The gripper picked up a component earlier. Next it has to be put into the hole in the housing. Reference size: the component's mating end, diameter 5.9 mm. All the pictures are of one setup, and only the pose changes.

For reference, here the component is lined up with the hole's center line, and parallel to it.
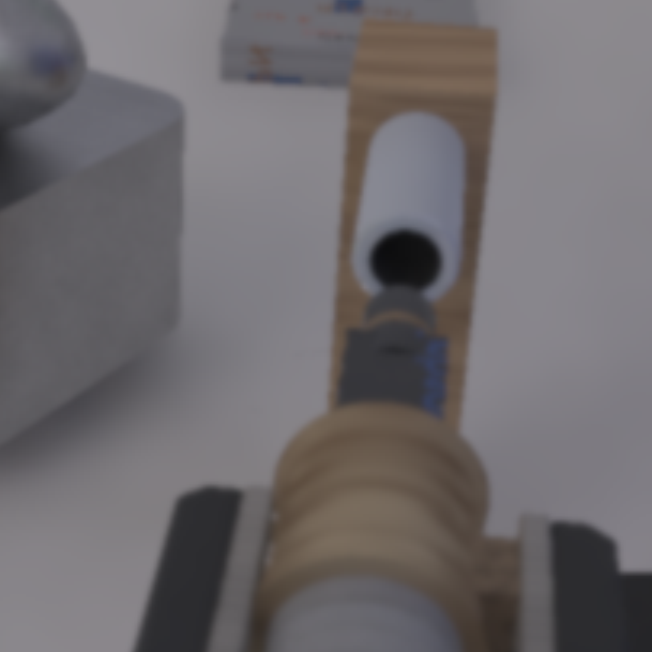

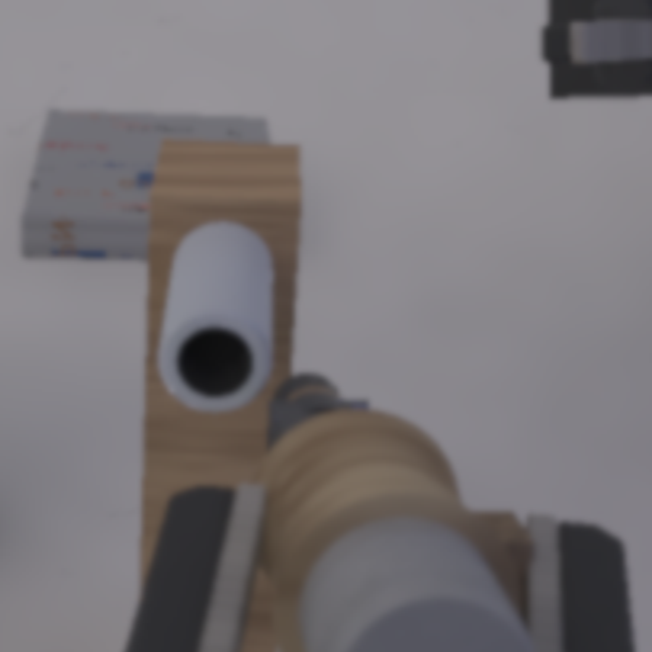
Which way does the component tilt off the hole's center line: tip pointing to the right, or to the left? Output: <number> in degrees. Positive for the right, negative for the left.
-6
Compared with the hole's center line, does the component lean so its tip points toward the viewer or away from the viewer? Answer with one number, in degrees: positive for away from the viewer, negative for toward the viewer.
+8
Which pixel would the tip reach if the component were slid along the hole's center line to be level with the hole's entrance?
[305, 402]

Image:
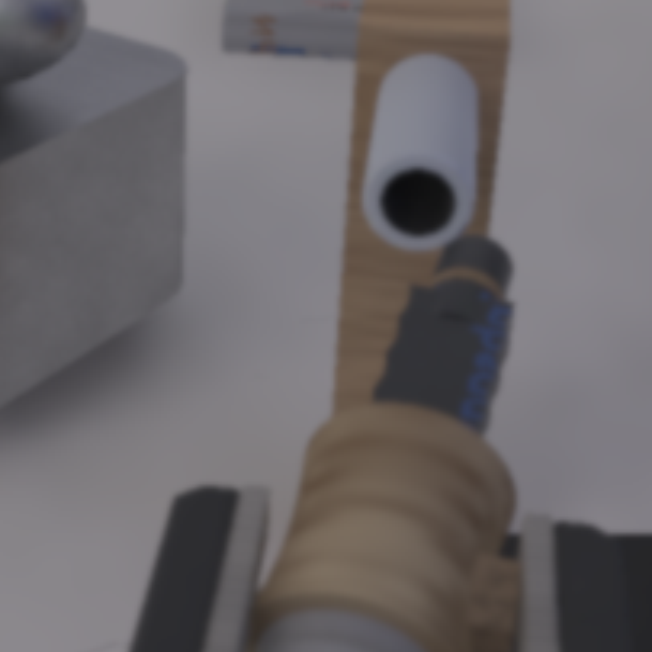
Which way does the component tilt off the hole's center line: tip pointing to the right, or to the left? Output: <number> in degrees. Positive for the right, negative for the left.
+9
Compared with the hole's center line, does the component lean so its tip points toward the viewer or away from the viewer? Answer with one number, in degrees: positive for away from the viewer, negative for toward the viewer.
-11
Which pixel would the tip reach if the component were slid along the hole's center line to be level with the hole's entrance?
[478, 219]
